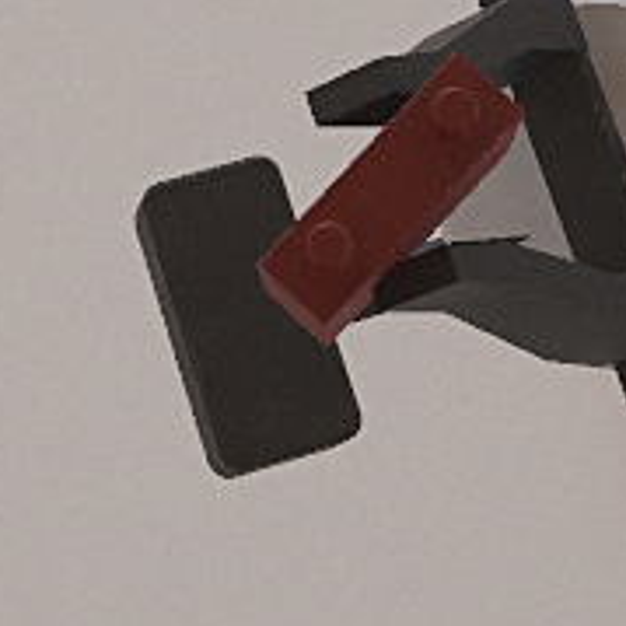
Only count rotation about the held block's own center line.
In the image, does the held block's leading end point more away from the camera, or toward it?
toward
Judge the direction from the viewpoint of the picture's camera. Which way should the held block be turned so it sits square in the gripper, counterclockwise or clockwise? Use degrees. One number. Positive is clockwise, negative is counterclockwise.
29
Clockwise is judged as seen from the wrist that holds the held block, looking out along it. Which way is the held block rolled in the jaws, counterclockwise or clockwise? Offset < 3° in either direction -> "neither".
clockwise
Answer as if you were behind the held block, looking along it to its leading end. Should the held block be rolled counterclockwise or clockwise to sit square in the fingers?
counterclockwise
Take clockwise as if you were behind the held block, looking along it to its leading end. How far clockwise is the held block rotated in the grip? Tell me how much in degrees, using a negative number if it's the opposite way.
29
